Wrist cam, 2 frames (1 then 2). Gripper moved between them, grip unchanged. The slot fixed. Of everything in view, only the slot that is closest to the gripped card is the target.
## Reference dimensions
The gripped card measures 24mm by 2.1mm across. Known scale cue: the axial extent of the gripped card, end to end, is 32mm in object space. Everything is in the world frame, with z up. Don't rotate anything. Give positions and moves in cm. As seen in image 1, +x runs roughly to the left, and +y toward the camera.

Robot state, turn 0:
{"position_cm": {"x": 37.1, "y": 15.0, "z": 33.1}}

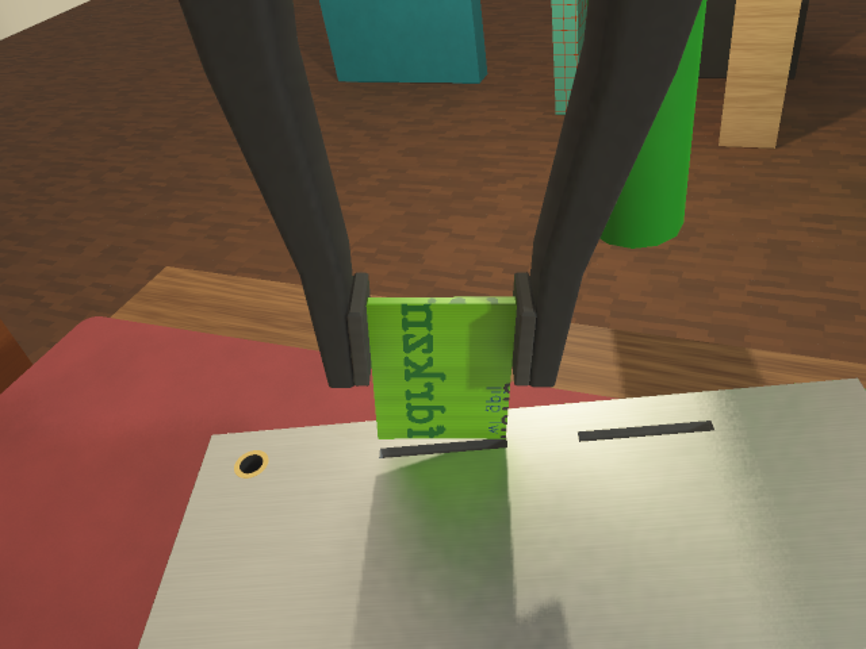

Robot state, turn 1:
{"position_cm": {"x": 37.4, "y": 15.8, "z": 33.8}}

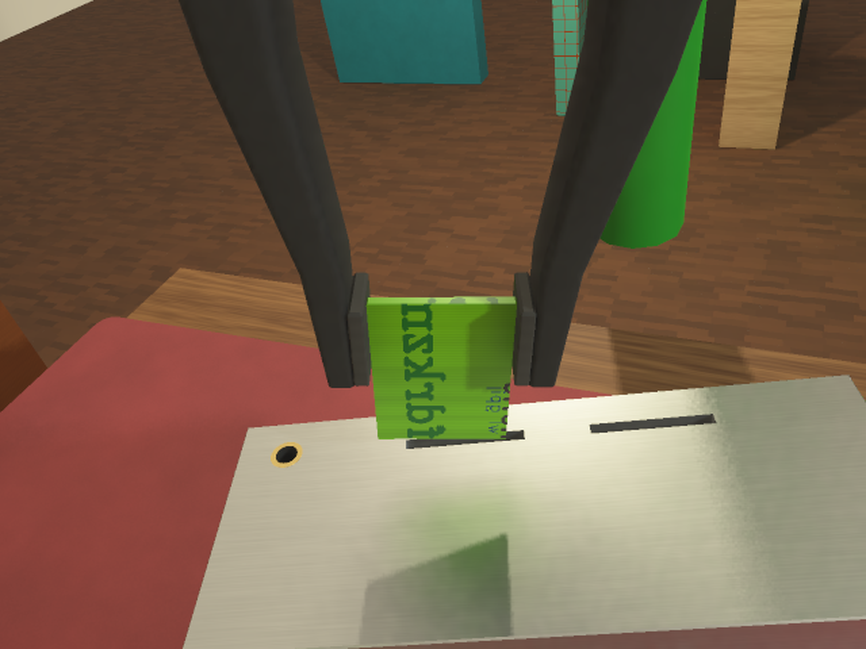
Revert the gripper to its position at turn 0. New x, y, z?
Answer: {"x": 37.1, "y": 15.0, "z": 33.1}
